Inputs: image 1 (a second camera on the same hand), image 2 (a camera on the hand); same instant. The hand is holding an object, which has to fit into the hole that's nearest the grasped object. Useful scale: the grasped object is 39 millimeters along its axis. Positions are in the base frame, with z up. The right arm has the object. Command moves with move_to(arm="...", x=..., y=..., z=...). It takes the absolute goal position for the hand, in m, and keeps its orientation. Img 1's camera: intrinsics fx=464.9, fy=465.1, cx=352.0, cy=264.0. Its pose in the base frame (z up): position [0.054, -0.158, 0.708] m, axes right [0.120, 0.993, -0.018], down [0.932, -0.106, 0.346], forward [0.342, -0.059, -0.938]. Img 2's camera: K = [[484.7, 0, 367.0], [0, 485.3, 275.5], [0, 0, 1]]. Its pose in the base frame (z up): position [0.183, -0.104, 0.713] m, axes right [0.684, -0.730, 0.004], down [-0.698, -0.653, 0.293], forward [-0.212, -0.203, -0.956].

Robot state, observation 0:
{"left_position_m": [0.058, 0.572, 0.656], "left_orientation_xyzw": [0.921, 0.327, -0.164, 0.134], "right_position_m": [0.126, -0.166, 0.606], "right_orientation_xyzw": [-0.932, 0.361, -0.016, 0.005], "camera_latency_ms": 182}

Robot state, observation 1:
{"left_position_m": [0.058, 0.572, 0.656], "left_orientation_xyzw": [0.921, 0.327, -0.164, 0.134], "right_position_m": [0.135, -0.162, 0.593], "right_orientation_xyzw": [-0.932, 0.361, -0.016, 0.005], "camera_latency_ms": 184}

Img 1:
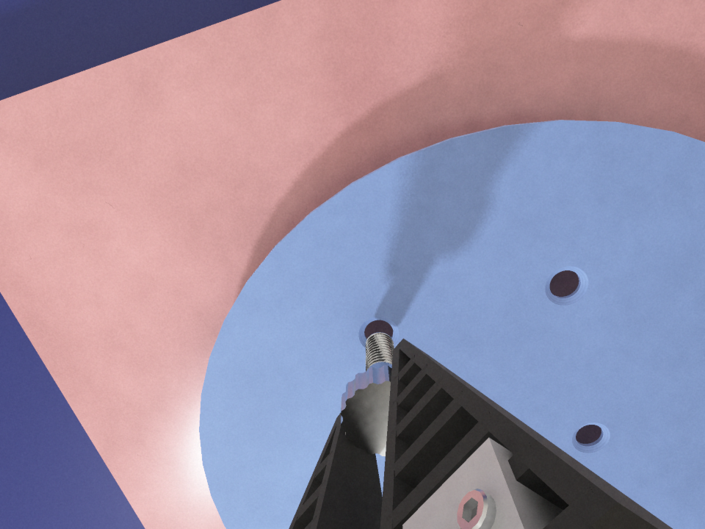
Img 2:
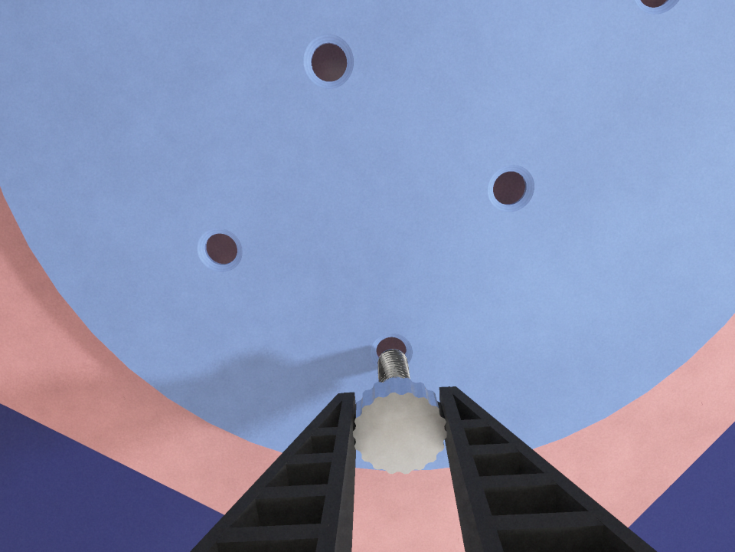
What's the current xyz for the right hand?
[0.135, -0.162, 0.593]
